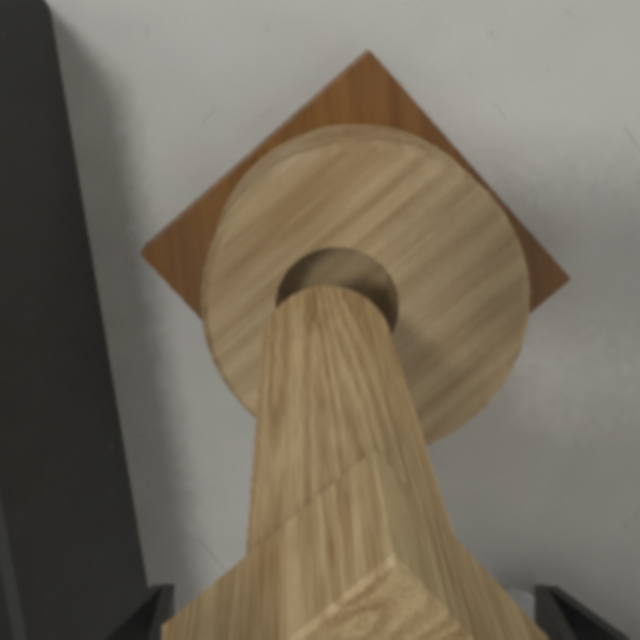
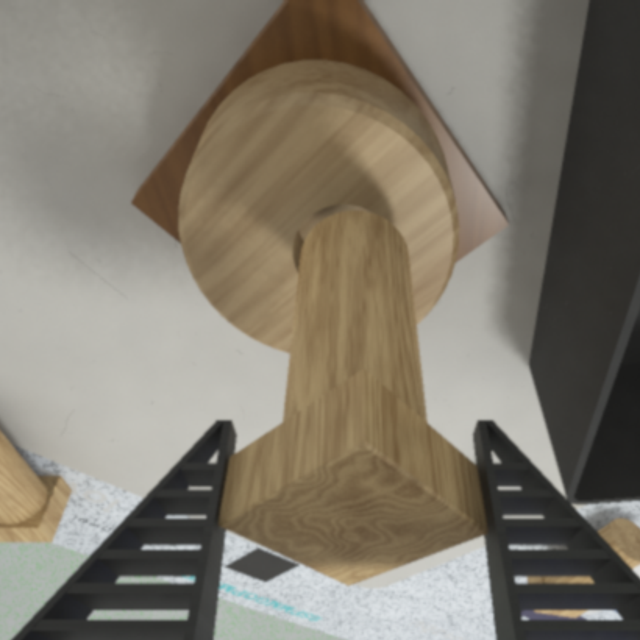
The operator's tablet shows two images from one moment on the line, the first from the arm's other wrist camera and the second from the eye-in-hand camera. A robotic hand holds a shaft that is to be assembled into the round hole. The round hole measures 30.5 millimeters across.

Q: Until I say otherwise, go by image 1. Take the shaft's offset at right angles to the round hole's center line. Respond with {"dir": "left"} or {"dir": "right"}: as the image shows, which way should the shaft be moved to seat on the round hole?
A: {"dir": "right"}
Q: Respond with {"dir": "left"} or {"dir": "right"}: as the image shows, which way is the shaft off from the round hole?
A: {"dir": "left"}
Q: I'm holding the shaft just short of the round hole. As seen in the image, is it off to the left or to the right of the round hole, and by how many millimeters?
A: To the left, 4 mm
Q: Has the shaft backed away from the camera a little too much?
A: Yes
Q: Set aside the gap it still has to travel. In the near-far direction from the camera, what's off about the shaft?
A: It's too far from the camera.
